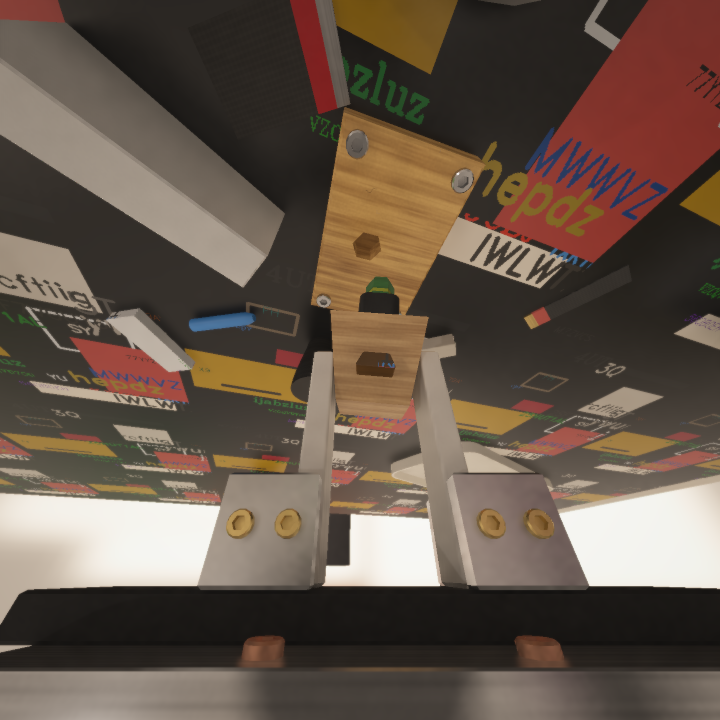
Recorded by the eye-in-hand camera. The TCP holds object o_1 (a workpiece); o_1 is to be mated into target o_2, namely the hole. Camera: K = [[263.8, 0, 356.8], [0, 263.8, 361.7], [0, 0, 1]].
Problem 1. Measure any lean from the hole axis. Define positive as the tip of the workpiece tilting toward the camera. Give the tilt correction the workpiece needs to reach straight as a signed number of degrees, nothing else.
-14
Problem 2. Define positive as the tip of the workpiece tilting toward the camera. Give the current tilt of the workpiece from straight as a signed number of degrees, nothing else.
14
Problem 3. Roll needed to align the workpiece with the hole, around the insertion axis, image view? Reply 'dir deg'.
cw 15
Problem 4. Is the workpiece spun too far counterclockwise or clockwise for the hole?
Counterclockwise
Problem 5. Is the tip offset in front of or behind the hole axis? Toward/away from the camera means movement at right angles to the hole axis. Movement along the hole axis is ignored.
Behind
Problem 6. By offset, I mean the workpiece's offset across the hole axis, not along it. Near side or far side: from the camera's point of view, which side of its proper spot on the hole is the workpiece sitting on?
Far side
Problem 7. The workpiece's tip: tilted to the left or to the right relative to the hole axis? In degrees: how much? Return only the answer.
7° right
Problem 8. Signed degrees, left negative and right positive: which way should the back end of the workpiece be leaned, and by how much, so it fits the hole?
+7°
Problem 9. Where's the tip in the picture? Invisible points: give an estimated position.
(380, 283)
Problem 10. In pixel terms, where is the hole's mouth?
(367, 247)
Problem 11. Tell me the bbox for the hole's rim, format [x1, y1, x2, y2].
[352, 232, 380, 260]
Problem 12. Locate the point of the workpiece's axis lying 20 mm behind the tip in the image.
(377, 330)
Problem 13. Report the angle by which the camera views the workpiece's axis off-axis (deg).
48
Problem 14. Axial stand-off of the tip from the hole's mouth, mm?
17.7 mm
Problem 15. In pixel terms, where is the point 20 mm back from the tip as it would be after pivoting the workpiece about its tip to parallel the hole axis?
(384, 321)
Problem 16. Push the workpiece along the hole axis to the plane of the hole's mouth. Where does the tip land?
(378, 258)
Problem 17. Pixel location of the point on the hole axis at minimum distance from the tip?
(368, 272)
